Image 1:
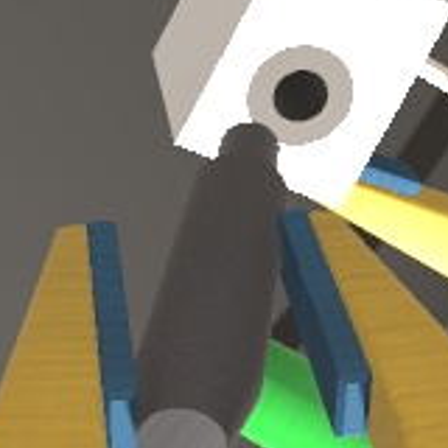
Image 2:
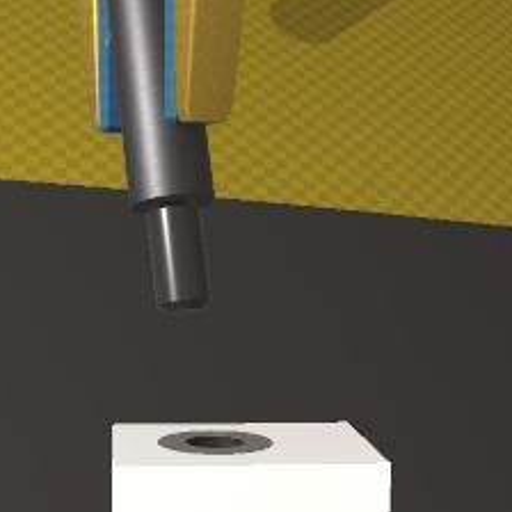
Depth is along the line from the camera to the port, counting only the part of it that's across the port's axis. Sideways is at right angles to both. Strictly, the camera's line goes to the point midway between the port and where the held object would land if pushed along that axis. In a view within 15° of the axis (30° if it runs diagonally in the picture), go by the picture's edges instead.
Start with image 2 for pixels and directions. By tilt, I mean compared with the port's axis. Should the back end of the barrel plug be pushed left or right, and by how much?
Right, 7°

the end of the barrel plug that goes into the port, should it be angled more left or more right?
left

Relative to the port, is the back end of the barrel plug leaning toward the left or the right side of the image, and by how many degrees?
Toward the left side, 7 degrees

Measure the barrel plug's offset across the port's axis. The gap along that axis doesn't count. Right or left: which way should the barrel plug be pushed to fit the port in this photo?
It should be pushed to the right.

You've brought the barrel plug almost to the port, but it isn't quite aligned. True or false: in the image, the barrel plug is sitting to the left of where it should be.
True

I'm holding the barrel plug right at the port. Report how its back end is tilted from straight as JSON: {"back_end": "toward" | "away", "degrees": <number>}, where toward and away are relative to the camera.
{"back_end": "away", "degrees": 12}

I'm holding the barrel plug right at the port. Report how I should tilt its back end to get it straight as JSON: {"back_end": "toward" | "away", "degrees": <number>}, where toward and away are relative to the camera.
{"back_end": "toward", "degrees": 12}

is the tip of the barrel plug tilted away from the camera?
no

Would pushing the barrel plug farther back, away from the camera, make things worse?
Yes
